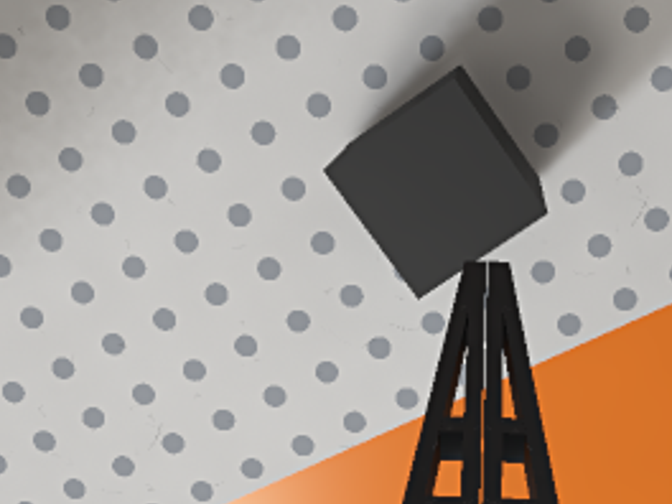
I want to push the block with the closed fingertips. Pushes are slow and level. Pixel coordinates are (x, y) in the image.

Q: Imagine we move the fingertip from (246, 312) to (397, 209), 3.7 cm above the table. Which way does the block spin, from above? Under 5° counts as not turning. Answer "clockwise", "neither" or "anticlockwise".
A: neither
